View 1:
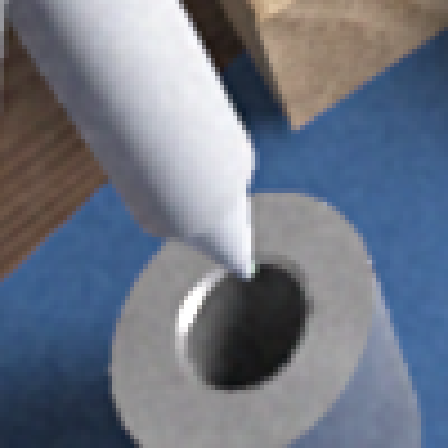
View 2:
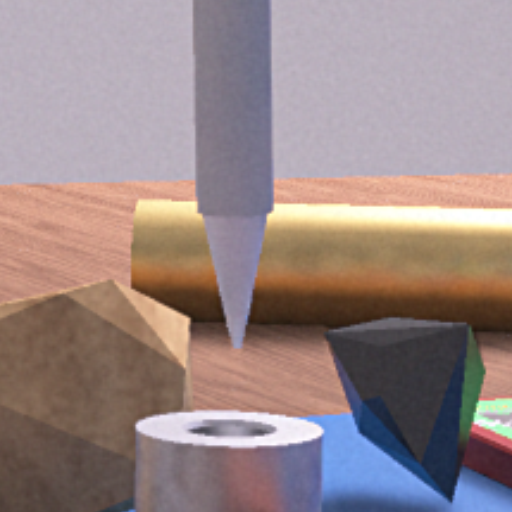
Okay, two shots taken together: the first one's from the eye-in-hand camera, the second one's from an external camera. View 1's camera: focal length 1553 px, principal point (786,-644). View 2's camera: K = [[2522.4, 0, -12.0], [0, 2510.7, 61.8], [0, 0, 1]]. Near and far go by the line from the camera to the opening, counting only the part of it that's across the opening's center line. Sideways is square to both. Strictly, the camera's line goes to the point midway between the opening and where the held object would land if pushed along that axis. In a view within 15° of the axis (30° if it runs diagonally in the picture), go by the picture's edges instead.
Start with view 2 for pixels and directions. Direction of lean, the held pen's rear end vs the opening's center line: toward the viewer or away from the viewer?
Toward
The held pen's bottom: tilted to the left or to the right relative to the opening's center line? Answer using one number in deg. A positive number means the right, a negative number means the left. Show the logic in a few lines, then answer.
Bottom at (237,347)
30 mm back along its center line: (233,128)
If it were straight, that would be at (239,127)
The difference has a component of 6.2 px to the left
At about 7.48 px/mm, that's 6.2 / 7.48 = 0.8 mm
Its rear end leans asin(0.8 / 30) = 2° that way, so its bottom points to the right
=> 2
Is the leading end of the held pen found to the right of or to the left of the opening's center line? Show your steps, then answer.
Bottom at (237,347), opening at (229,428)
Gap along the axis ≈ 10.6 mm
Pushed straight in, it lands at (236,425)
Its miss has a component of 7.0 px to the right
Scale that way ≈ 7.44 px/mm
Offset = 7.0 / 7.44 = 0.9 mm
=> Right
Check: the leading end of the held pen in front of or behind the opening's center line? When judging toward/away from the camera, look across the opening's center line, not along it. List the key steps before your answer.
View 2: bottom at (237,347), opening at (229,428)
View 1: bottom at (246,273), opening at (245,322)
Let g be the gap along the axis, d the offset away from view 2's camera, and s the offset to the right in view 2
s ≈ 0.9 mm
In view 2 it looks 10.8 mm out along the axis: 0.98 g + 0.19 d = 10.8
In view 1 it looks 1.8 mm across the axis (right is positive): 0.97 d - 0.23 s = 1.8
Solving: g = 10.6 mm, d = 2.1 mm
=> Behind
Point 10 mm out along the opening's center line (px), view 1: (224,276)
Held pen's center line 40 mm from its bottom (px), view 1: (118,47)
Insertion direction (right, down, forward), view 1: [-0.01, 0.80, 0.60]
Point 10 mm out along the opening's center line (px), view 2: (229,354)
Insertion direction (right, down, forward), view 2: [-0.01, 1.00, 0.04]
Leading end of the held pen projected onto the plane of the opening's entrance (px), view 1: (268,321)
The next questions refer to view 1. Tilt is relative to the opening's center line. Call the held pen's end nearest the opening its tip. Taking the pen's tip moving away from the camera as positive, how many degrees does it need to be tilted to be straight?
2°
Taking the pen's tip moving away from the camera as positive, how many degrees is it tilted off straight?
-2°
